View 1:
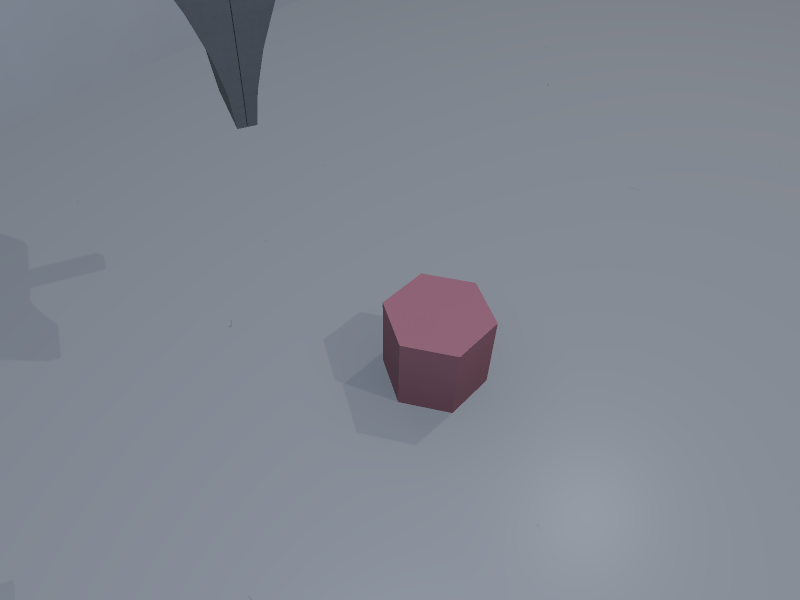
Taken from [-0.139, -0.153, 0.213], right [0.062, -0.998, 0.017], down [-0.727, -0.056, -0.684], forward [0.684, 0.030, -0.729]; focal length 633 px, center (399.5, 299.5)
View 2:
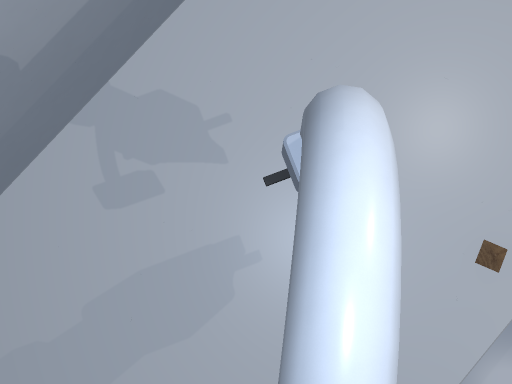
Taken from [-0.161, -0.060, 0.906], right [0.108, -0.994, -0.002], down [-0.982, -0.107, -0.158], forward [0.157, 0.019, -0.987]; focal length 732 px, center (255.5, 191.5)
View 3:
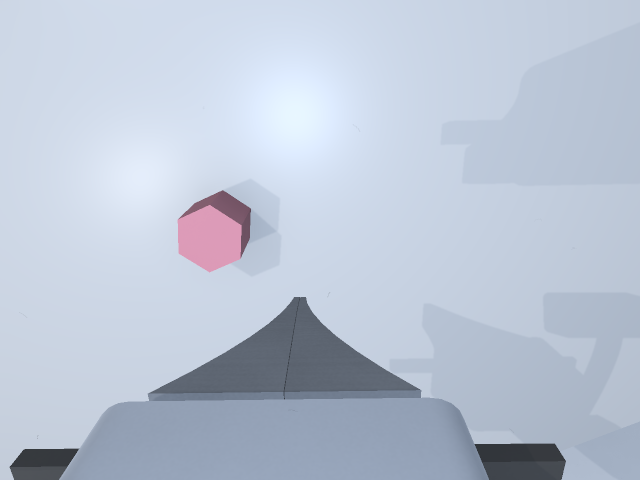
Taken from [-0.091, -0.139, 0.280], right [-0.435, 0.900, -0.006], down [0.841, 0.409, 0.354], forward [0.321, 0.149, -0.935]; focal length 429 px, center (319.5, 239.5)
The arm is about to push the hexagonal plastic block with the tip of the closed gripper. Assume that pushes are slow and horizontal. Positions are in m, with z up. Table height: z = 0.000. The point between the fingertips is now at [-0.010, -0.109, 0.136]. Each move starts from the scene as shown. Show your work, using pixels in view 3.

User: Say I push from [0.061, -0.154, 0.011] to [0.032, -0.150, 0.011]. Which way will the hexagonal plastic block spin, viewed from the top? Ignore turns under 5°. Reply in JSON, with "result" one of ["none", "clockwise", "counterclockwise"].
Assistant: Center of mass: [216, 229]
Path: [208, 277] to [230, 245]
Looking along the push, its line passes 0.013 m right of the center of mass.
Pushing on the right turns it counterclockwise.
Answer: {"result": "counterclockwise"}

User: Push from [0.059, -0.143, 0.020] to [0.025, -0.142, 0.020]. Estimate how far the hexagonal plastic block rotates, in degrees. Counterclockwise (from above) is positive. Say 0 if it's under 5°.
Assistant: Center of mass: [216, 229]
Path: [221, 288] to [241, 246]
Looking along the push, its line passes 0.019 m right of the center of mass.
Pushing on the right turns it counterclockwise.
Answer: 23

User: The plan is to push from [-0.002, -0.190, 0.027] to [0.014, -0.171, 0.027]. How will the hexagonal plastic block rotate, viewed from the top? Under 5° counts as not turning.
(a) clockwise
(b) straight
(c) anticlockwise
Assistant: Center of mass: [216, 229]
Path: [182, 181] to [203, 217]
The line of the push goes through the center of mass.
That leaves almost no lever to turn it.
Answer: b
